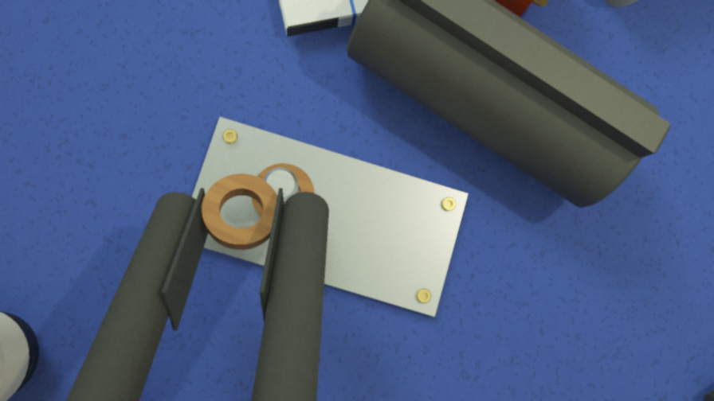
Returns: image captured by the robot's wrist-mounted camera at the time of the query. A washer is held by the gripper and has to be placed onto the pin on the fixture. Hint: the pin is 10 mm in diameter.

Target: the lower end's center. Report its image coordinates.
[241, 214]
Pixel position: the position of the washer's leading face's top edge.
[242, 181]
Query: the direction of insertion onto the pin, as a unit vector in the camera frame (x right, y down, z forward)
[-0.09, 0.13, 0.99]
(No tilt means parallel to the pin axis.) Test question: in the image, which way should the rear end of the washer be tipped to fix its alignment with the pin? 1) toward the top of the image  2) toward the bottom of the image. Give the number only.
2
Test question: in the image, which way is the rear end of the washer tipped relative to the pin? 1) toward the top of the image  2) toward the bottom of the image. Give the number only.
1
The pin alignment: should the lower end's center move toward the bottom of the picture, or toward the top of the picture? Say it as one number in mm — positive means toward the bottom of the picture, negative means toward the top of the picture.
-9.6
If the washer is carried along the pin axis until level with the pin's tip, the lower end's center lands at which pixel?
[243, 217]
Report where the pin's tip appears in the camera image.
[280, 183]
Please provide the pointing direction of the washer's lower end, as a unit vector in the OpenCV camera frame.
[-0.17, 0.39, 0.91]
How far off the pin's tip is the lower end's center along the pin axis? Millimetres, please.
Hard to tell when looking along the axis: about 0 to 11 mm. A side view would help.
